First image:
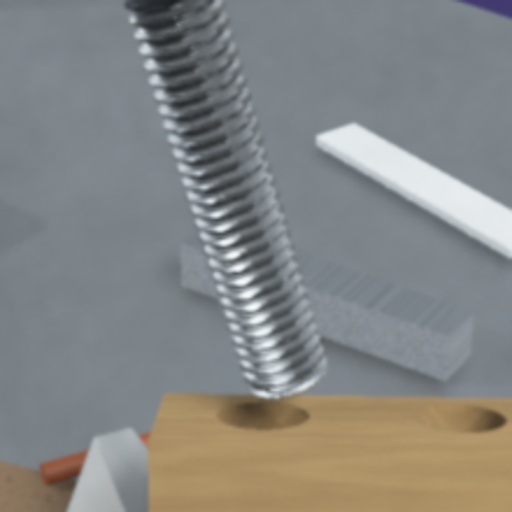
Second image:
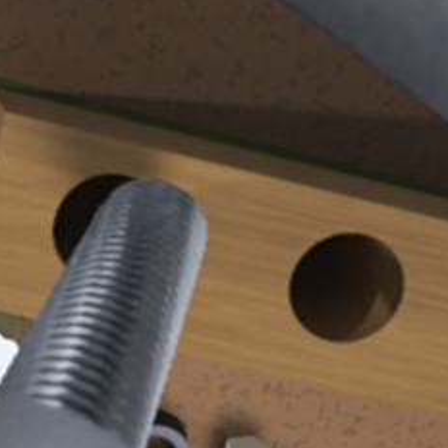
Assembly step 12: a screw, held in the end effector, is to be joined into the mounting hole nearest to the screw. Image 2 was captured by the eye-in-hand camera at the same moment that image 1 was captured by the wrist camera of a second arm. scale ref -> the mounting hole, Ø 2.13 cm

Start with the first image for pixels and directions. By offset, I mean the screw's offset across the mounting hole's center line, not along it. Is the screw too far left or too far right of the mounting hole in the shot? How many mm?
Right, 5.5 mm

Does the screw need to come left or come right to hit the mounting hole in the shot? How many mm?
Left, 5.5 mm

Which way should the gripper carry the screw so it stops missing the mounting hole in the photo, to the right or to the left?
It should carry it to the left.

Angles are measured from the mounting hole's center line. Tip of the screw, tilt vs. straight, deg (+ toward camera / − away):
-14°

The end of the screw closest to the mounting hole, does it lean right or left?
It leans right.

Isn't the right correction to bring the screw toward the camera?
Yes

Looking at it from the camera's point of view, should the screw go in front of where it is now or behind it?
front

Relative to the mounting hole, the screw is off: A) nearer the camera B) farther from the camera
B
